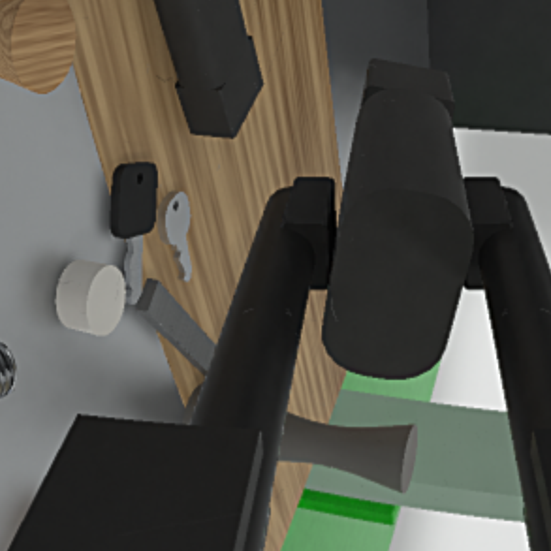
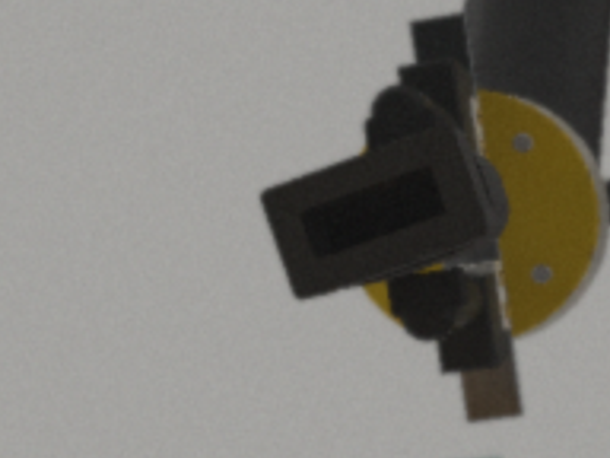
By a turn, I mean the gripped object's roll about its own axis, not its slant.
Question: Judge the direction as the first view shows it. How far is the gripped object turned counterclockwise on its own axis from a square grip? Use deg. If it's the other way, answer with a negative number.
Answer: -11
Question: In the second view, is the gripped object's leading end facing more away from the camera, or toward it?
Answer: toward
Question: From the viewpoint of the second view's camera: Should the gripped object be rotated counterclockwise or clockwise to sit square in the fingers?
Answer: clockwise
